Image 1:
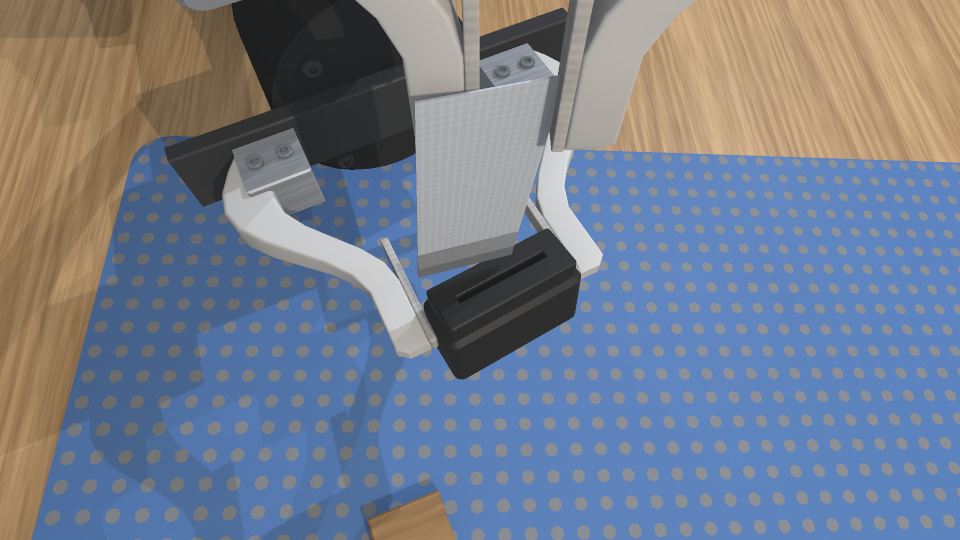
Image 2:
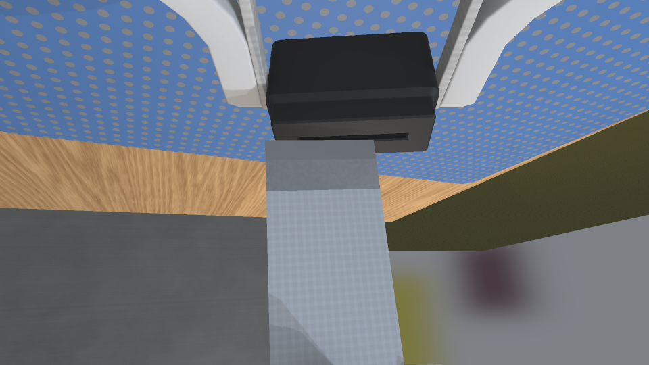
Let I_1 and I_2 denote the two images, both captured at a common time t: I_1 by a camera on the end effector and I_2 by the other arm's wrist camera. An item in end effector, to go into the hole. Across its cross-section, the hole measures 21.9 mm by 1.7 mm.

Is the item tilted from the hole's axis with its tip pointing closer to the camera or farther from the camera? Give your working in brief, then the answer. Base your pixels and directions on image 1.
If it were straight, the item would be seen about 34° from end-on
It's seen about 26° from end-on
Its back end leans 34 - 26 = 8° closer to the camera, so its tip points farther from the camera
Final answer: farther
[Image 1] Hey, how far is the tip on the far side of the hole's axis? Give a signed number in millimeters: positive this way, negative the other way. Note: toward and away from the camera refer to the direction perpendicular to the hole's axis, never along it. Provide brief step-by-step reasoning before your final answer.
Image 1: tip at x=465, y=264, hole at x=501, y=276
Image 2: tip at x=320, y=140, hole at x=352, y=138
Let g be the gap along the axis, d the offset away from image 1's camera, and s the offset to the right in image 1
s ≈ -7.5 mm
In image 1 it looks 2.8 mm out along the axis: 0.54 g + 0.84 d + 0.05 s = 2.8
In image 2 it looks 0.1 mm out along the axis: 0.79 g - 0.55 d + 0.28 s = 0.1
Solving: g = 3.7 mm, d = 1.4 mm
Final answer: +1.4
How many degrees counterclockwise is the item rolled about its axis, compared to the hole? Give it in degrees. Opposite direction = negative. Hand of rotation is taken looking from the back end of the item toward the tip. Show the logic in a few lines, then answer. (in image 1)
Across its tip, its midline runs from x=419, y=276 to x=509, y=253
Matched to the hole, that would run from x=423, y=285 to x=505, y=245
So it's rolled about 12° clockwise
Final answer: -12
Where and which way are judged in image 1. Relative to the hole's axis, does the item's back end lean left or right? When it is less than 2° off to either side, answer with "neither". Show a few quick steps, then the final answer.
Tip at x=465, y=264
50 mm back along its center line: x=491, y=98
If it were straight, that would be at x=434, y=64
The difference has a component of 52.6 px right
At about 7.4 px/mm, that's 52.6 / 7.4 = 7.1 mm
Its back end leans asin(7.1 / 50) = 8° that way, so its tip points left
Final answer: right
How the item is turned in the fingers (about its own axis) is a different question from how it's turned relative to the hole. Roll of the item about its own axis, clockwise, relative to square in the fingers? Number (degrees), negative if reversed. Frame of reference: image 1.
-17
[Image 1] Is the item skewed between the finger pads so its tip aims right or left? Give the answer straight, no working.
left
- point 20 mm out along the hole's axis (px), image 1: x=498, y=218
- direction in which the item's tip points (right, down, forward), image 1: [-0.09, 0.43, 0.90]
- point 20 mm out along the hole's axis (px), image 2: x=356, y=228
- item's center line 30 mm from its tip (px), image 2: x=333, y=306
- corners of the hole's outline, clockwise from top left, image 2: x=298, y=138, x=407, y=133, x=406, y=139, x=299, y=143
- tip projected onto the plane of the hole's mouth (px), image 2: x=320, y=125
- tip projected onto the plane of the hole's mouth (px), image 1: x=466, y=274
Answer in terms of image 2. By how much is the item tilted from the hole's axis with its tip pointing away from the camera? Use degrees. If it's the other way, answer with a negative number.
-11
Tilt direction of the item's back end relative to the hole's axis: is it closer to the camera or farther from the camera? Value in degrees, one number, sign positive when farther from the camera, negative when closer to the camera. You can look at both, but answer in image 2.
+11
